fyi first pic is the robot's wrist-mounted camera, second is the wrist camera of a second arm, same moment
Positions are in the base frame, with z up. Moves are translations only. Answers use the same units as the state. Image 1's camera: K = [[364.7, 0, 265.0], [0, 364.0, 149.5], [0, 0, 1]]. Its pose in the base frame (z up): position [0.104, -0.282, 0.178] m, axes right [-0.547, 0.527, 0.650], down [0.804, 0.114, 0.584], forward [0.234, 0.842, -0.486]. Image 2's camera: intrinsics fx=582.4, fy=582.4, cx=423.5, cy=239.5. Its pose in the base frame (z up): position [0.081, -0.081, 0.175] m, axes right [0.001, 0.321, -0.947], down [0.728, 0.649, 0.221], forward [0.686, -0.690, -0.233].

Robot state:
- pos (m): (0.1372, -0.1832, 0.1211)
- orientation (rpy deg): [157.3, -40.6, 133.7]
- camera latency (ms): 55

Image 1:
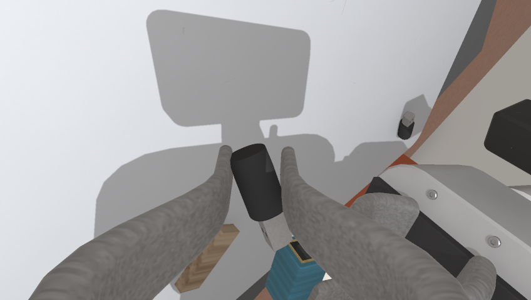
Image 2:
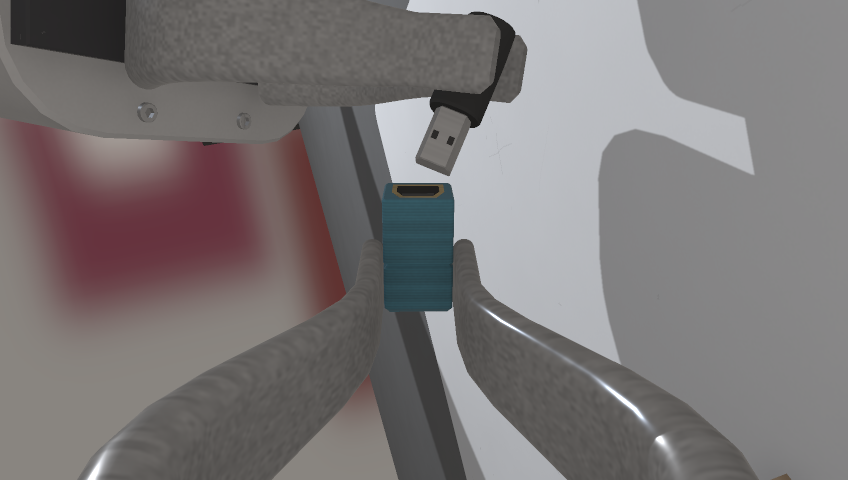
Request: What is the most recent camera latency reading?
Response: 55 ms
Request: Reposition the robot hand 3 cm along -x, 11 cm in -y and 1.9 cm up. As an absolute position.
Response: (0.1072, -0.2932, 0.1401)
